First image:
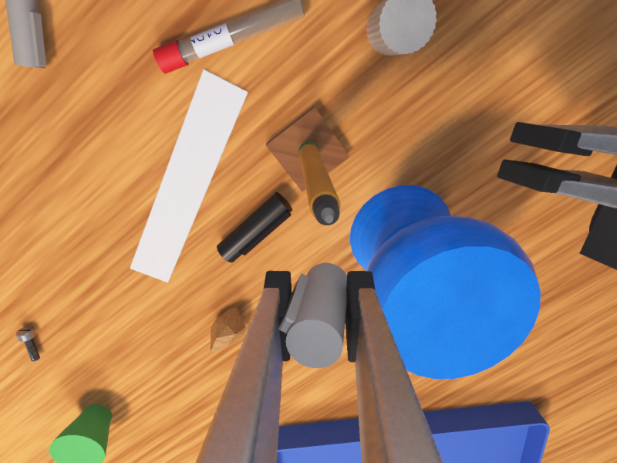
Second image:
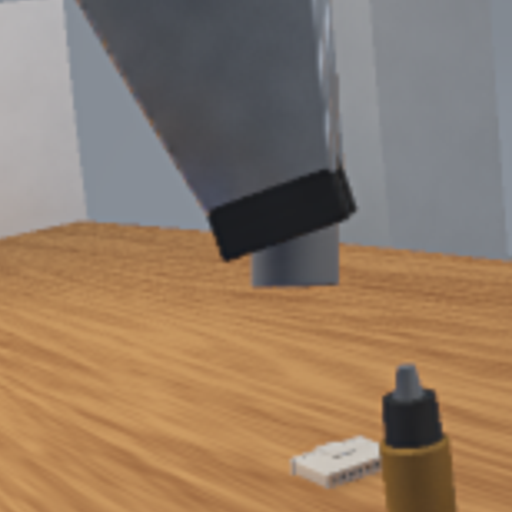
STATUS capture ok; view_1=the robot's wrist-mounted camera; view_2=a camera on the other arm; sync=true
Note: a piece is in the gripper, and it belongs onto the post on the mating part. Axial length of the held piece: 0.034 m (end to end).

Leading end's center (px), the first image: (327, 282)
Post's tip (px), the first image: (329, 219)
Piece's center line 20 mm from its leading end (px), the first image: (320, 314)
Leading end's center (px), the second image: (295, 286)
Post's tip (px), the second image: (406, 366)
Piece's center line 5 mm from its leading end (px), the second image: (294, 255)
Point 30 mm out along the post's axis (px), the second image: (387, 179)
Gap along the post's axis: 14.4 mm
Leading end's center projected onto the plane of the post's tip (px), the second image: (306, 373)
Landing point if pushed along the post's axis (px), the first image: (322, 261)

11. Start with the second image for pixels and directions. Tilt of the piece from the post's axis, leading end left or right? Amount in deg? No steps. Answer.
5° left

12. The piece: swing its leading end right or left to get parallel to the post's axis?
Right

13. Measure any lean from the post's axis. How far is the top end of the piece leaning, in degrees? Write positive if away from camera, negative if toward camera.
+11°

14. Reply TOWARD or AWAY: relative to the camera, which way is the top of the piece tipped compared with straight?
AWAY

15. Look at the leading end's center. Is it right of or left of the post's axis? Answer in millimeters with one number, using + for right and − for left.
-16.1

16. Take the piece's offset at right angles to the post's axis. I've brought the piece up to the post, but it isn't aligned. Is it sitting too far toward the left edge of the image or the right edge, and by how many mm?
The left edge, 16.1 mm

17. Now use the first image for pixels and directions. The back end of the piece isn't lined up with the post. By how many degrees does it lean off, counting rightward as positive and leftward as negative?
-10°

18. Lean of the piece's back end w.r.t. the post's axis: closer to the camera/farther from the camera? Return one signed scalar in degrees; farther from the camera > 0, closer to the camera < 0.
-7
